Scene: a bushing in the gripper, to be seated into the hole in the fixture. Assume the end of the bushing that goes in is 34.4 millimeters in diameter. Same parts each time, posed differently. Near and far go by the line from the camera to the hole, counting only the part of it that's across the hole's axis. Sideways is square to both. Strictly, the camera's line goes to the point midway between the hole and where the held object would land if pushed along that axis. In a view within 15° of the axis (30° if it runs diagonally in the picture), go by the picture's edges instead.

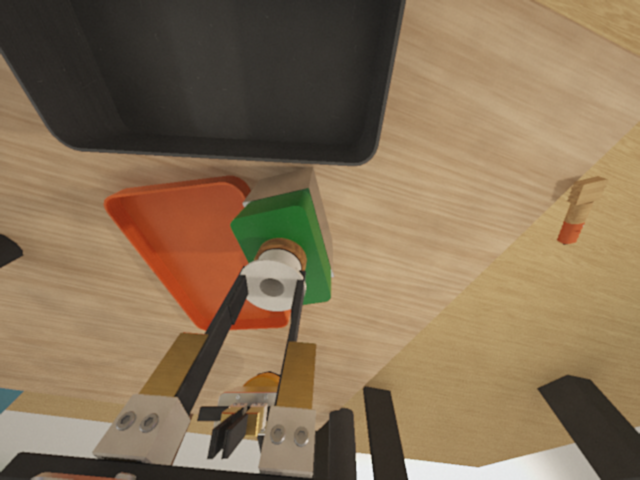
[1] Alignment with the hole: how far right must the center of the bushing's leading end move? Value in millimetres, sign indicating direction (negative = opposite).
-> 0.0
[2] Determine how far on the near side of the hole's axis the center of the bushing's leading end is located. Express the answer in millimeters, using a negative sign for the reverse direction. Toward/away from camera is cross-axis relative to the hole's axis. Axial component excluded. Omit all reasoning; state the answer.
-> 0.1

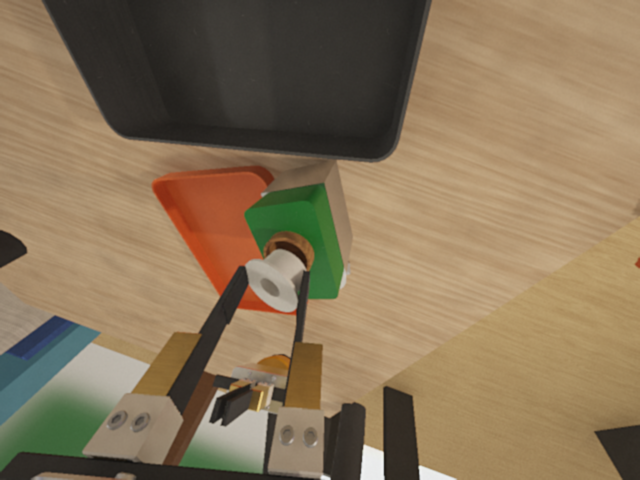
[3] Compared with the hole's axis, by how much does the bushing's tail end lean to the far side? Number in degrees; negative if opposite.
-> 10
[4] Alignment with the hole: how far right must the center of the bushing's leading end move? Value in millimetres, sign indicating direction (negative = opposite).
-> -4.8

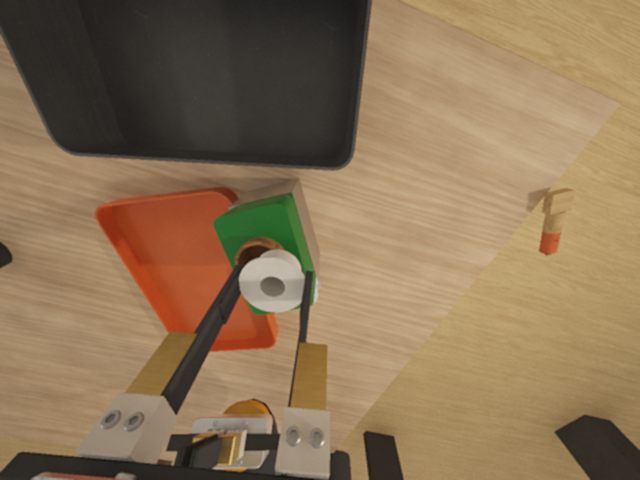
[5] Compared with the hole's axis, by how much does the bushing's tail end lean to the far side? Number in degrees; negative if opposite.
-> 2
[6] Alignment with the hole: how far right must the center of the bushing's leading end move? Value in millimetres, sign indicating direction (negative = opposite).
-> -14.2

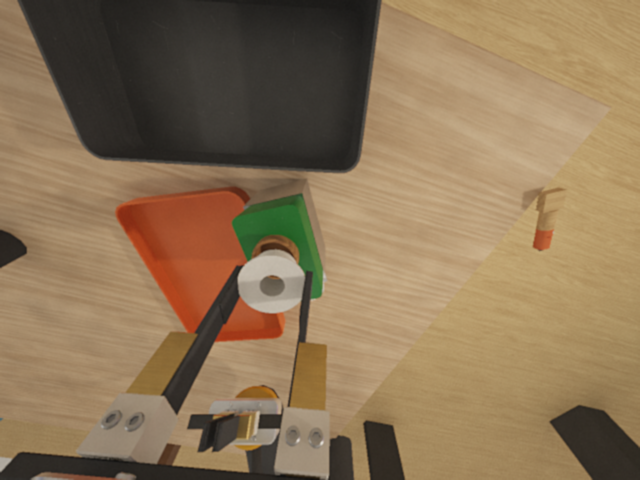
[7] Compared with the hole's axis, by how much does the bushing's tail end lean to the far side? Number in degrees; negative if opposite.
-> -5
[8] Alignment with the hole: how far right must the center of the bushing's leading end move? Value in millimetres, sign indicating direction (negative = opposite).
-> -3.6
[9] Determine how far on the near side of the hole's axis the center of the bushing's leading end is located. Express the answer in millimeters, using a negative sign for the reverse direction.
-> 4.7

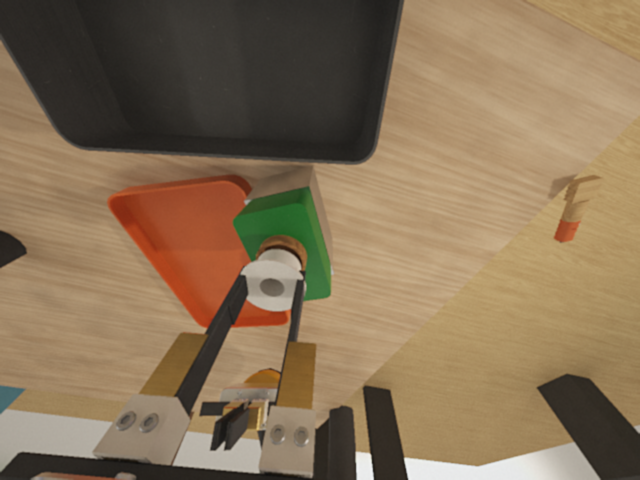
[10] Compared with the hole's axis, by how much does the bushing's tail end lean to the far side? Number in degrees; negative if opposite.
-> 0
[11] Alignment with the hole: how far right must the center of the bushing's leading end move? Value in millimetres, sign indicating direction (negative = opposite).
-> 0.0
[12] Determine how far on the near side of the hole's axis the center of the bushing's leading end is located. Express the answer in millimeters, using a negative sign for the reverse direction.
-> 0.0
